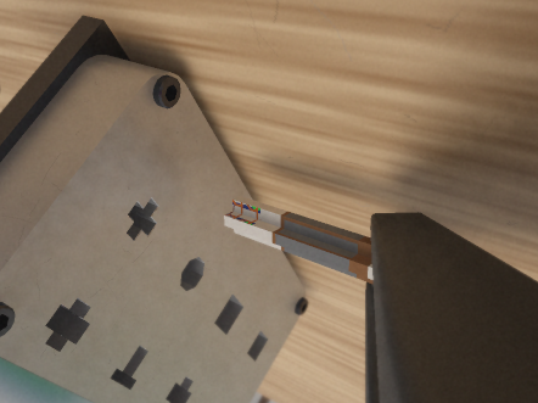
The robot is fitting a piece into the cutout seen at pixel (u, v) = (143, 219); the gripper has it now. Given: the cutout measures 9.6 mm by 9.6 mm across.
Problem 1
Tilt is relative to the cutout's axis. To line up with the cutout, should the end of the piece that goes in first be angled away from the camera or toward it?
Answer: toward
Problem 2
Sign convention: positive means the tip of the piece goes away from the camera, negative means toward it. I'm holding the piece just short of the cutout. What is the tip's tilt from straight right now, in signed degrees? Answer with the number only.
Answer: 7
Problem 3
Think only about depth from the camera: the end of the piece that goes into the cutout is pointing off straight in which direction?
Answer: Away from the camera
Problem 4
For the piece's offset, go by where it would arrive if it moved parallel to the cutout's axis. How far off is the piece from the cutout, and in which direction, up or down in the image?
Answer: 9.6 mm up
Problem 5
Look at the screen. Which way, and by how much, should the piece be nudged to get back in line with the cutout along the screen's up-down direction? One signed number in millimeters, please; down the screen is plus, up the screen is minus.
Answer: +9.6 mm
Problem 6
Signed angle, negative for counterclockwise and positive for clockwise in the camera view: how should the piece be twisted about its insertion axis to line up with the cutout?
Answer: -35°
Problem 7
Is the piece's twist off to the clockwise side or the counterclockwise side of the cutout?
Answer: clockwise
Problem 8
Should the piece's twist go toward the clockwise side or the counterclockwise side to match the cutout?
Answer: counterclockwise
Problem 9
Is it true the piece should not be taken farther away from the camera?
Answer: Yes
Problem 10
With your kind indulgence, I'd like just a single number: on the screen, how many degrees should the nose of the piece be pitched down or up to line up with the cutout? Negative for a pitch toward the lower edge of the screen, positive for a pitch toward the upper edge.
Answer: +2°
